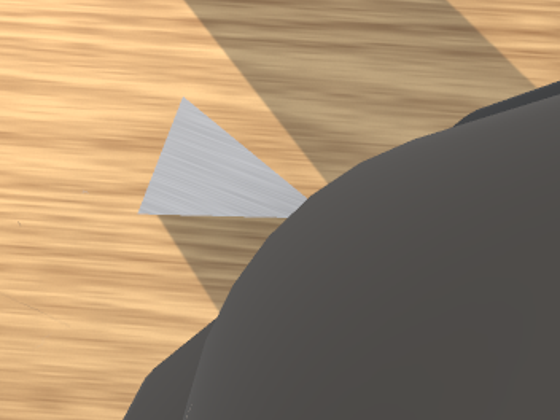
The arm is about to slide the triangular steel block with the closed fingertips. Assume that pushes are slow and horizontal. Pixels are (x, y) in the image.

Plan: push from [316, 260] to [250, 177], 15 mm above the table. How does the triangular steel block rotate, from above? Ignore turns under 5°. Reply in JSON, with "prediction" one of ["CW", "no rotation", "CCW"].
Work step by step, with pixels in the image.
In the image, it goes mostly up.
The center of mass is at [219, 177].
The push's line passes right of the center of mass.
Pushing up, right of the center of mass, turns it counterclockwise.
Answer: {"prediction": "CCW"}
